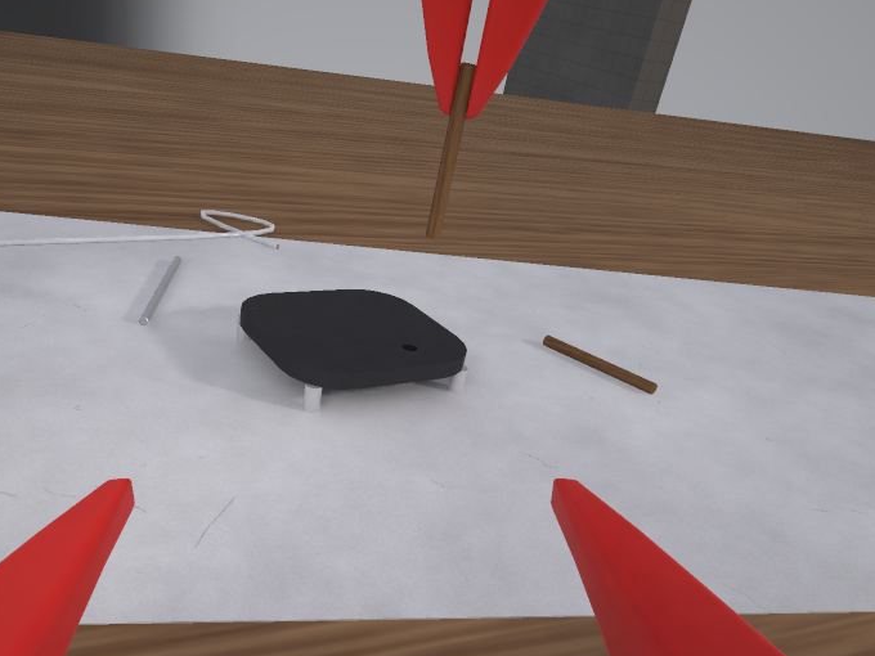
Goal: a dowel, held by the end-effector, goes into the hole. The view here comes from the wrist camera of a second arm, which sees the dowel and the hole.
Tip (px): (432, 236)
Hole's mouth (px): (409, 347)
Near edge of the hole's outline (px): (409, 350)
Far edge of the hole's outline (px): (410, 344)
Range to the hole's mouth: 25.1 cm
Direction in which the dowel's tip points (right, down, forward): [-0.16, 0.84, 0.51]
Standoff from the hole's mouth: 35.1 mm
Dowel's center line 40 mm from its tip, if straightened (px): (462, 87)
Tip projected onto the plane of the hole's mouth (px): (409, 347)
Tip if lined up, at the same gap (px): (432, 236)
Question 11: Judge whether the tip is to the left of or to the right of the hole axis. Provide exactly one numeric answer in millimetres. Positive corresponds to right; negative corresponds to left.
0.0
